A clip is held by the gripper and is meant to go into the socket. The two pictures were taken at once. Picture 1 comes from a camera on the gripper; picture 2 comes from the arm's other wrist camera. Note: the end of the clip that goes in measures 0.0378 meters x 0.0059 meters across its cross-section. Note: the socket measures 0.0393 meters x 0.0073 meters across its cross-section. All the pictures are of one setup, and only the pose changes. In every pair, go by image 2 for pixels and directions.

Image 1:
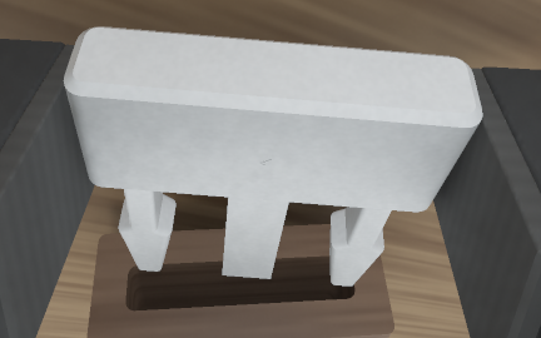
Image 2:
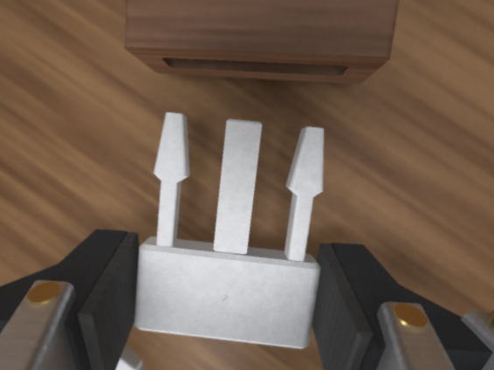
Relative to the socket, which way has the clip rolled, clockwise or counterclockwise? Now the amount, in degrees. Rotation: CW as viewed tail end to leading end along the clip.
Clockwise, 7°

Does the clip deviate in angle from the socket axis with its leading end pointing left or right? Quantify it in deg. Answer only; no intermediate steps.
Right, 1°

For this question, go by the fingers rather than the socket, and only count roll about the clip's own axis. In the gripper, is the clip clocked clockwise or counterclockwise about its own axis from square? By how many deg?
0°

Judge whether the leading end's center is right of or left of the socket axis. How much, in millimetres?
Left, 0.5 mm
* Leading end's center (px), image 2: (244, 121)

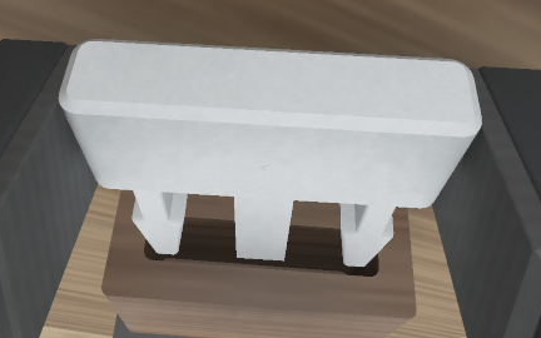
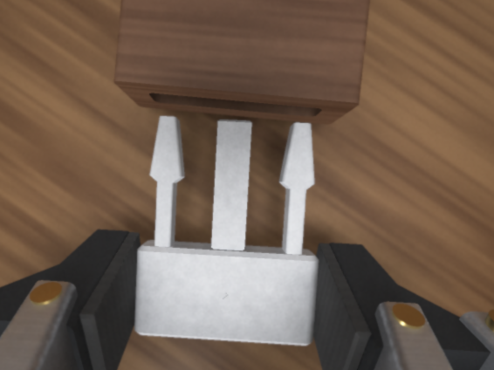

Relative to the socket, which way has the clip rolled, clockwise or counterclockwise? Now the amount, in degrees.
0°

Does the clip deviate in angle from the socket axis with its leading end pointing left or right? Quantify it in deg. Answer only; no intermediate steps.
Left, 3°

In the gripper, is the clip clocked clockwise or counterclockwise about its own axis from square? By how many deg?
0°

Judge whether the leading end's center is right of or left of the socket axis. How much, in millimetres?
Right, 0.4 mm
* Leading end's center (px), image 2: (234, 122)

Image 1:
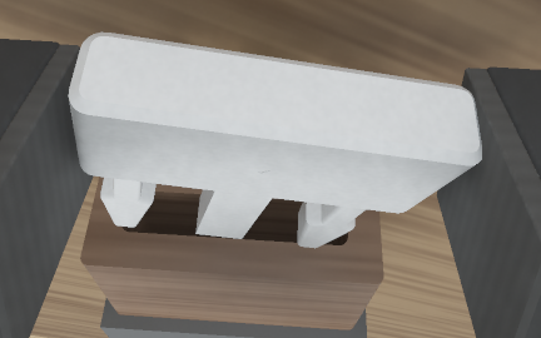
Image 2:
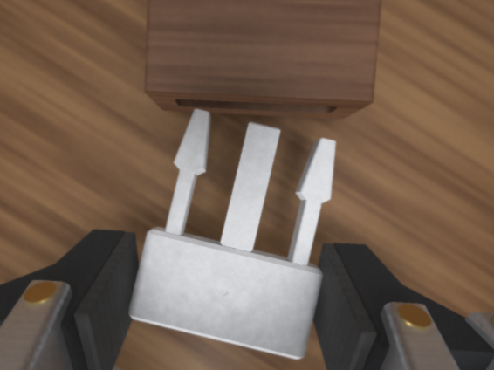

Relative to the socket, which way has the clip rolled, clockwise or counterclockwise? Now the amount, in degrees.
0°

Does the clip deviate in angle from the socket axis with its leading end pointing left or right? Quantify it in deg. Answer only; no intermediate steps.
Right, 10°

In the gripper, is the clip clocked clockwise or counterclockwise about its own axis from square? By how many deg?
0°

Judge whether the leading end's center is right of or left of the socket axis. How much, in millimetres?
Right, 2.4 mm
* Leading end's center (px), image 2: (263, 128)

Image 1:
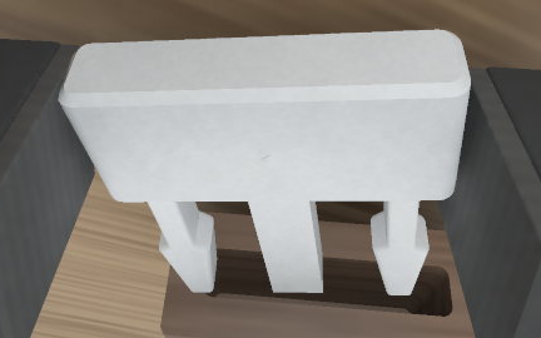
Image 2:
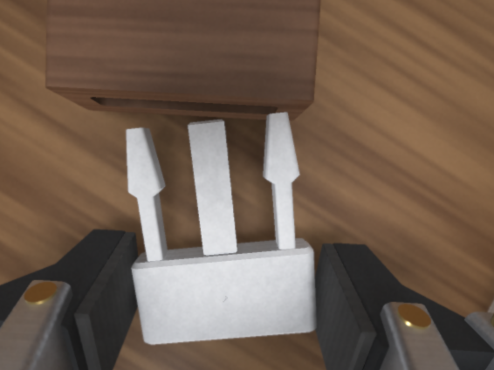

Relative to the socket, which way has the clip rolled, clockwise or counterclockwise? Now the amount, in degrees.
Counterclockwise, 1°

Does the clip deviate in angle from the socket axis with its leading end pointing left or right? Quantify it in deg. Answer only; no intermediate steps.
Left, 10°

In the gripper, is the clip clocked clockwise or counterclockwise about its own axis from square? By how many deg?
Clockwise, 1°

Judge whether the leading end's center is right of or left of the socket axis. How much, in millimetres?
Right, 4.7 mm
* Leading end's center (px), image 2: (206, 121)
